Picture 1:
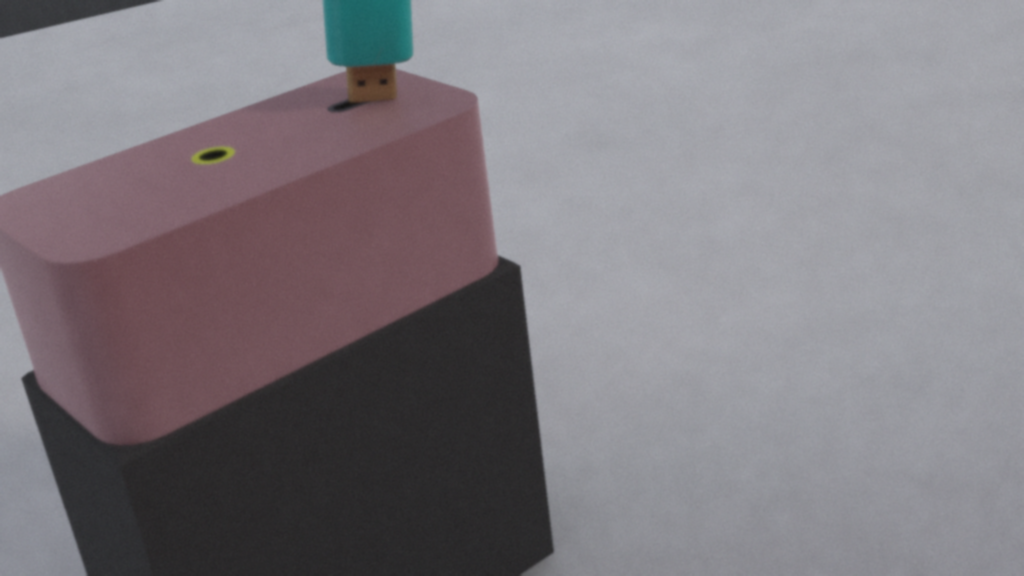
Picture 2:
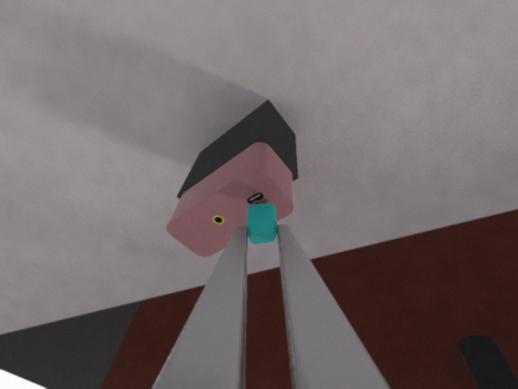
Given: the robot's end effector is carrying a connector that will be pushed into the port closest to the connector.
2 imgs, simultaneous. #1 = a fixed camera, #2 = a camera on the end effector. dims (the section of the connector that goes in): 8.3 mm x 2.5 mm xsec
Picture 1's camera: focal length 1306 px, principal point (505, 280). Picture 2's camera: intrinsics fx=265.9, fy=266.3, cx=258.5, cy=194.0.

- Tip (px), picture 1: (372, 99)
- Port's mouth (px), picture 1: (354, 102)
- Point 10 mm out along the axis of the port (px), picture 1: (345, 45)
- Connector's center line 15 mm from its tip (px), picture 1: (367, 11)
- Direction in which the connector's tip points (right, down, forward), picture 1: [0.01, 0.90, 0.43]
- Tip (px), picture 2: (260, 201)
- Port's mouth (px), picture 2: (255, 198)
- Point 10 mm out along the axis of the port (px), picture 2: (253, 210)
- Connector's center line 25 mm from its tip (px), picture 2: (262, 233)
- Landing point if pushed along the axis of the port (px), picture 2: (261, 200)
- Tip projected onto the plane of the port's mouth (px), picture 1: (373, 102)
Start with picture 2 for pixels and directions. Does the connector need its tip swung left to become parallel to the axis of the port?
No
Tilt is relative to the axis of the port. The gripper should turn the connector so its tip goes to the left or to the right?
So the tip goes to the right.
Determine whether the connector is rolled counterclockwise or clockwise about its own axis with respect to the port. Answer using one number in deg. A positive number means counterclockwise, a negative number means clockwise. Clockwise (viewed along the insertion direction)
-29
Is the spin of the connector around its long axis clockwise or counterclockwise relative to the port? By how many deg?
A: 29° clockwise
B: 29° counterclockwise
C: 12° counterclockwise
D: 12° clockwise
A
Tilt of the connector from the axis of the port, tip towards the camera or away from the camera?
Away
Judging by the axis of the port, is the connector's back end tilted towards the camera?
Yes
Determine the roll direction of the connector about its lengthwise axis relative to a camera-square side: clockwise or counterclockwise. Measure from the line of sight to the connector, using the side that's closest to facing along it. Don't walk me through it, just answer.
Counterclockwise
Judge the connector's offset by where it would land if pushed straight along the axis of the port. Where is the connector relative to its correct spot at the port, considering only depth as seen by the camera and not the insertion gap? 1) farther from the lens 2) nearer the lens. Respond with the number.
1
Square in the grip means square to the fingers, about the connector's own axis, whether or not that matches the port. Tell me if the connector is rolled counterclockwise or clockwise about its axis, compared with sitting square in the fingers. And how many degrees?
Counterclockwise, 7°
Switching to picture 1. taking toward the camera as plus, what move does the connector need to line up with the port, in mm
-2 mm
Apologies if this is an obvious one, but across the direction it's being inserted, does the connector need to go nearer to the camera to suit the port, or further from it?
further
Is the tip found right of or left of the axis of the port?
Right
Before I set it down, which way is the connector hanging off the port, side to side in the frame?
Right
